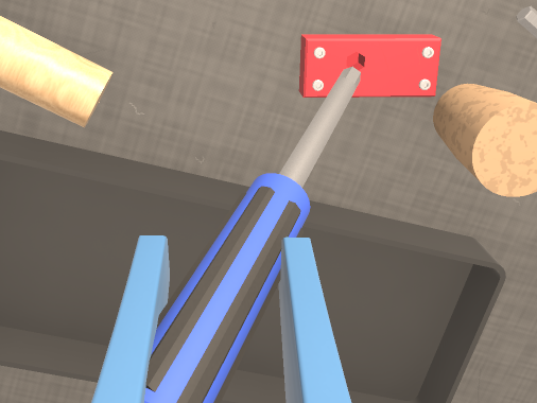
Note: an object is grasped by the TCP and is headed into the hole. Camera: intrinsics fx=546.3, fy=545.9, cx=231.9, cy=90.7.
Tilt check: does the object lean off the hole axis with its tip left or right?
Right

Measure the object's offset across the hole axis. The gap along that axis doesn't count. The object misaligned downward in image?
Yes

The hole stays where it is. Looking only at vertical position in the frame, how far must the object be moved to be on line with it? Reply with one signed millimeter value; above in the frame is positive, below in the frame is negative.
+3.3 mm

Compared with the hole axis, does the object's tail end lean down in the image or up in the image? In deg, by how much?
Down, 14.9°

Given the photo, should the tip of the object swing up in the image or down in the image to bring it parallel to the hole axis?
Down
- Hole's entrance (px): (355, 62)
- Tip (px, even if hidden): (352, 74)
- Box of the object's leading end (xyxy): [344, 67, 359, 81]
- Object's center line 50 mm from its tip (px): (310, 146)
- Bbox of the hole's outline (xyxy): [346, 52, 365, 71]
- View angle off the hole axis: 19.7°
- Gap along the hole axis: 8.0 mm
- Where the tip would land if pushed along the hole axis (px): (346, 70)
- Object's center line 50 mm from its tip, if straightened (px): (396, 113)
